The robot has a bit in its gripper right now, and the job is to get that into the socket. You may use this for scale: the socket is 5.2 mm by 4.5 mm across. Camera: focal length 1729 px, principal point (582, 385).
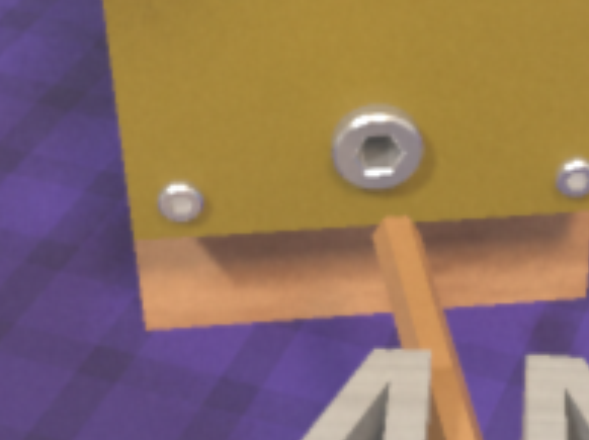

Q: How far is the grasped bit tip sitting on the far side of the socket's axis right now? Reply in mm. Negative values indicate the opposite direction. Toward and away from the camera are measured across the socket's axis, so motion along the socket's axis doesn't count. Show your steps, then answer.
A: Leading end at (395, 232), socket at (378, 154)
Gap along the axis ≈ 13.2 mm
Pushed straight in, it lands at (380, 159)
Its miss has a component of 5.3 px away from the camera
Scale that way ≈ 7.49 px/mm
Offset = 5.3 / 7.49 = 0.7 mm
So: 0.7
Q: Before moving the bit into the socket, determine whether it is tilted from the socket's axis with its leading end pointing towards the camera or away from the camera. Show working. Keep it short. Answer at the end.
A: If it were straight, the bit would be seen about 38° from end-on
It's seen about 34° from end-on
Its rear end leans 38 - 34 = 4° towards the camera, so its leading end points away from the camera
So: Away
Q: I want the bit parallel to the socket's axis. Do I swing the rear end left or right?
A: Left
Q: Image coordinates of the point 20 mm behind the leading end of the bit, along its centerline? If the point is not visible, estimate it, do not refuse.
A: (427, 345)
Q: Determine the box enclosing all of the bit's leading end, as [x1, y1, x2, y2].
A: [373, 214, 417, 250]
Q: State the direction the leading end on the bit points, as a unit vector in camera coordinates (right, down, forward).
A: [-0.24, -0.60, 0.76]
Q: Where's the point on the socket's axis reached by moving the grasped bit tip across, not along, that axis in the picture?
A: (393, 227)
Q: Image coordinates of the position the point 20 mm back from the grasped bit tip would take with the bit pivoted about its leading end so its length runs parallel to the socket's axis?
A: (420, 359)
